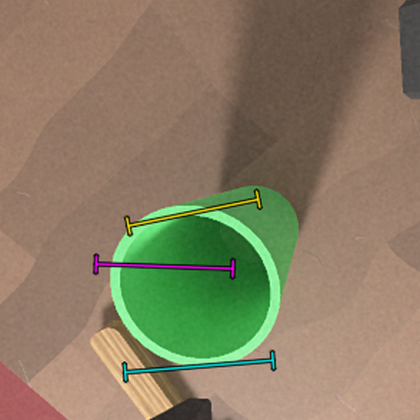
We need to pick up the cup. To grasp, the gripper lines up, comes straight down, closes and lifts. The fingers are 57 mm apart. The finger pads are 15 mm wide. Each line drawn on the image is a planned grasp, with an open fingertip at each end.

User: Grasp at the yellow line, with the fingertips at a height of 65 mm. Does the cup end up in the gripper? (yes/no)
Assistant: no
